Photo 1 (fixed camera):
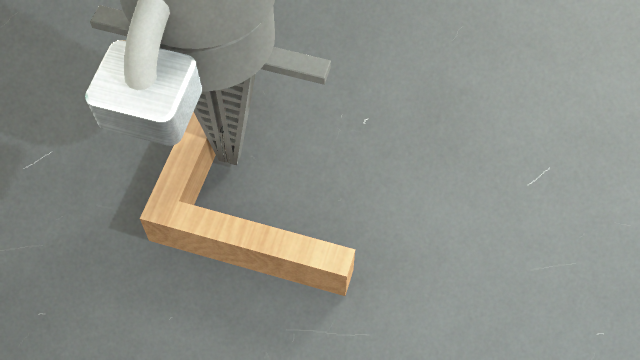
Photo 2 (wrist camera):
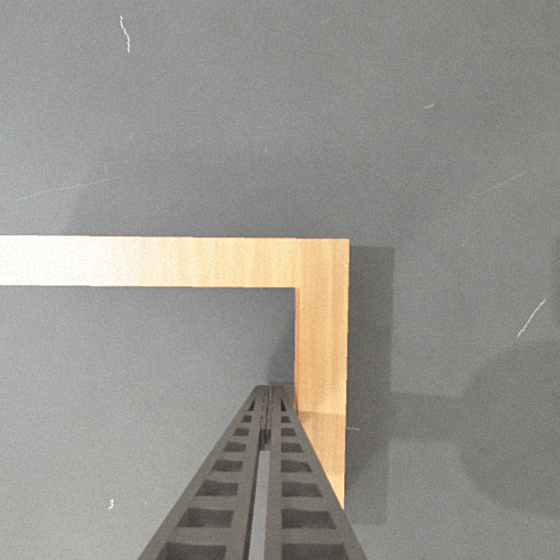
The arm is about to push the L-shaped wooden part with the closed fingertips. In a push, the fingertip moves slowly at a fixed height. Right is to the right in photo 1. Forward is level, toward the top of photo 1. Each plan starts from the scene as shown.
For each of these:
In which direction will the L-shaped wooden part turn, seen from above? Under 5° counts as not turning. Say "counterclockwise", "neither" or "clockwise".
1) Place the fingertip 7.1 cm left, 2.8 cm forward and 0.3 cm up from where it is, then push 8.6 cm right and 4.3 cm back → clockwise
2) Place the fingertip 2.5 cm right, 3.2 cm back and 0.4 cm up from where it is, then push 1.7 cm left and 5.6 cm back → clockwise
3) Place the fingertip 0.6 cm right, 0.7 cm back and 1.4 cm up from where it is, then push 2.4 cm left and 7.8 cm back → neither
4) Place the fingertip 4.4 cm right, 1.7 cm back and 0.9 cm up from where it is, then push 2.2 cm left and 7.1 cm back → clockwise
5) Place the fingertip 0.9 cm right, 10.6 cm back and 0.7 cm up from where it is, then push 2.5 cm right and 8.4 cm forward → counterclockwise
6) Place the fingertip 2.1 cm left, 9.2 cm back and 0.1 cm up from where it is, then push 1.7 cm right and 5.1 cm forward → neither
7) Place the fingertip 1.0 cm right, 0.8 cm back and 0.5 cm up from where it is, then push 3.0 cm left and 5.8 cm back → neither
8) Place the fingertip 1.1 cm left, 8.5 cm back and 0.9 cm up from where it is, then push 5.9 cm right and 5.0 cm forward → counterclockwise
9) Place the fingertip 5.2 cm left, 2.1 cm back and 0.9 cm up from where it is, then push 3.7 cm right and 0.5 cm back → neither
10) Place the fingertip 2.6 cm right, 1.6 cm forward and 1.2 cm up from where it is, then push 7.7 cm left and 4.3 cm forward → counterclockwise
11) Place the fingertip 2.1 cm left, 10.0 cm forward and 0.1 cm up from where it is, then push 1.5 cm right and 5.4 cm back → neither
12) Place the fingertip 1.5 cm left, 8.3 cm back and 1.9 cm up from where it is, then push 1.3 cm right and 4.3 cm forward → neither
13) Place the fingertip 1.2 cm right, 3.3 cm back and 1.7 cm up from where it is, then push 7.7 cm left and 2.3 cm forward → neither
